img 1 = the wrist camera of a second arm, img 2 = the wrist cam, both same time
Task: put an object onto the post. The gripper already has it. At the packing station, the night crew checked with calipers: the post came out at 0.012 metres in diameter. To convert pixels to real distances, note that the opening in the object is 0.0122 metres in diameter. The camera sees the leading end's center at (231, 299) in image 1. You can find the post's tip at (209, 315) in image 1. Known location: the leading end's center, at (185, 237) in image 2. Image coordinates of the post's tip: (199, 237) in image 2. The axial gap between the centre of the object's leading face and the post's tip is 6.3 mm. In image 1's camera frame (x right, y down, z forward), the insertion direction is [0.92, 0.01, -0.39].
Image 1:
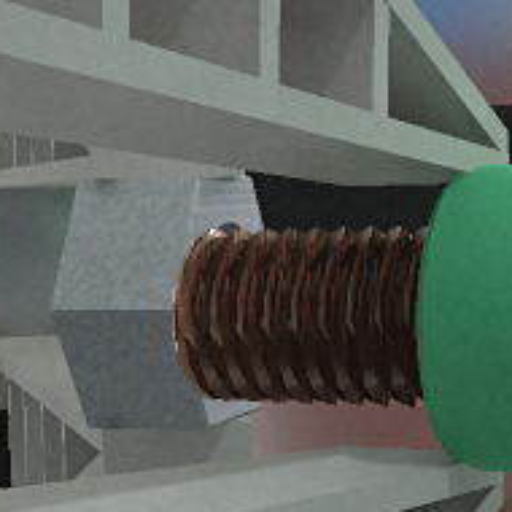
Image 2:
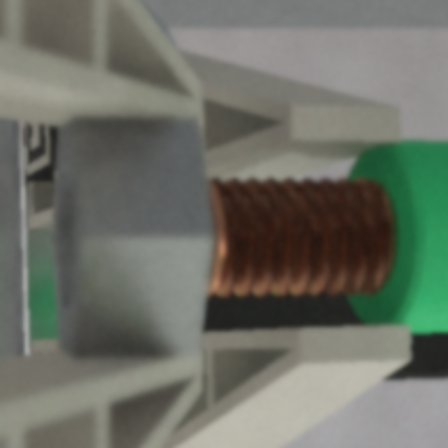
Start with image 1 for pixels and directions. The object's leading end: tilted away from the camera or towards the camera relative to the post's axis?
away
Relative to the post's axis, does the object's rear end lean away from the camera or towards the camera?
towards
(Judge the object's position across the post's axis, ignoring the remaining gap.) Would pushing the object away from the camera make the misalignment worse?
Yes
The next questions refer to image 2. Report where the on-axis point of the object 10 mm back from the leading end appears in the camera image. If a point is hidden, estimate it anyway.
(68, 237)
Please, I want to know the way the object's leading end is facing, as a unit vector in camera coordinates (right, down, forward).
[0.99, 0.00, 0.14]
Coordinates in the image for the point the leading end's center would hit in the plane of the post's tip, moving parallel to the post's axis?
(255, 237)
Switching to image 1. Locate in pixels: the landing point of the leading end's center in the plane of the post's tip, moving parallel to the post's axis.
(304, 299)
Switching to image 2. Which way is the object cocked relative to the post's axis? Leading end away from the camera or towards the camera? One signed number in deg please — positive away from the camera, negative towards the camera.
-5
